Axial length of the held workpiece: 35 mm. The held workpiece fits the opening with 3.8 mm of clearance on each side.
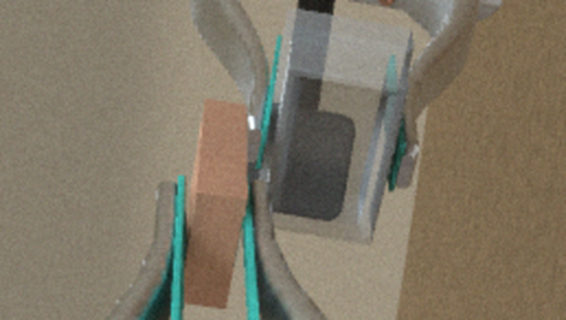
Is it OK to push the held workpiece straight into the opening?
No. Tilt the held workpiece's tail end 4.6° to the left and 3.5° away from the viewer, pivoting on its tip. Move the held workpiece 20 mm to the right. Then push it straight in.
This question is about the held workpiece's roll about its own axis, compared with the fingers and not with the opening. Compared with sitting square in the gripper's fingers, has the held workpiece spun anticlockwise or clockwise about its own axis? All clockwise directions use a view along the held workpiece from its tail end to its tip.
clockwise
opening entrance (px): [331, 160]
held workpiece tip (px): [217, 151]
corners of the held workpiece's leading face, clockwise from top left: [204, 98], [247, 104], [229, 201], [189, 195]
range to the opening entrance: 18.2 cm
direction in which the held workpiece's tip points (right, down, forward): [0.06, -0.49, 0.87]
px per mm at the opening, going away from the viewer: 5.1
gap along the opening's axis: 2 mm
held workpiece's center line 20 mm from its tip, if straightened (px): [203, 210]
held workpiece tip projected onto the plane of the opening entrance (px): [219, 145]
